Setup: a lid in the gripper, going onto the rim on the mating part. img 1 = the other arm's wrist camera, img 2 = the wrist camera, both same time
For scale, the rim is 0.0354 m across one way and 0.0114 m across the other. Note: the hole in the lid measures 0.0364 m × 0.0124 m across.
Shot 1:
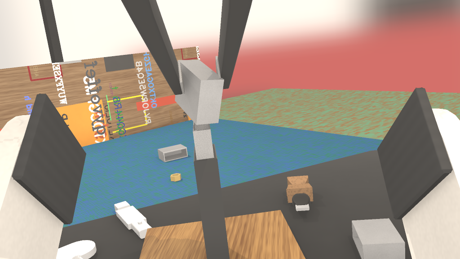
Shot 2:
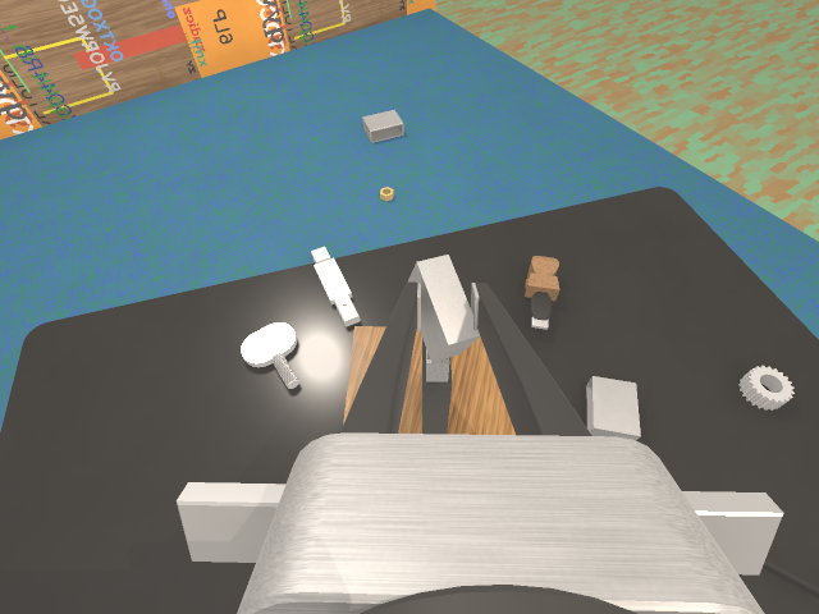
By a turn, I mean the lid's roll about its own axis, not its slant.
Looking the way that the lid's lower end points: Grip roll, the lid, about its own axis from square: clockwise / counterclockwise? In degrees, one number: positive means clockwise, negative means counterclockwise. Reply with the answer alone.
-21
